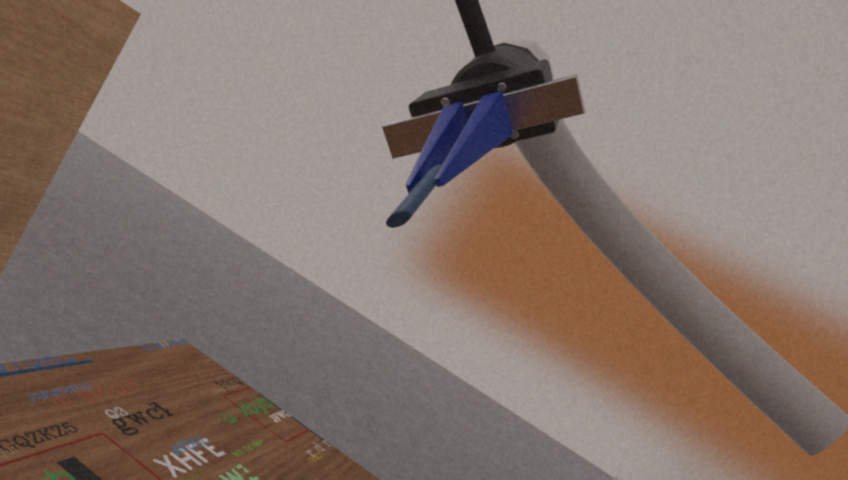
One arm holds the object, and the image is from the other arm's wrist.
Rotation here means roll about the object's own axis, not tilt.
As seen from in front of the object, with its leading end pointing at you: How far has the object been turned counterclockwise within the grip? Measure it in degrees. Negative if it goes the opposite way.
+16

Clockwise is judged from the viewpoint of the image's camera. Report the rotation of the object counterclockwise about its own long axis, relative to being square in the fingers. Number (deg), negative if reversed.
+16

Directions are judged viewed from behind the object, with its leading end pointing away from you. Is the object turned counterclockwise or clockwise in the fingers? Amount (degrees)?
clockwise, 16°

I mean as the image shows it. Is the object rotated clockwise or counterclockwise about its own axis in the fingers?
counterclockwise
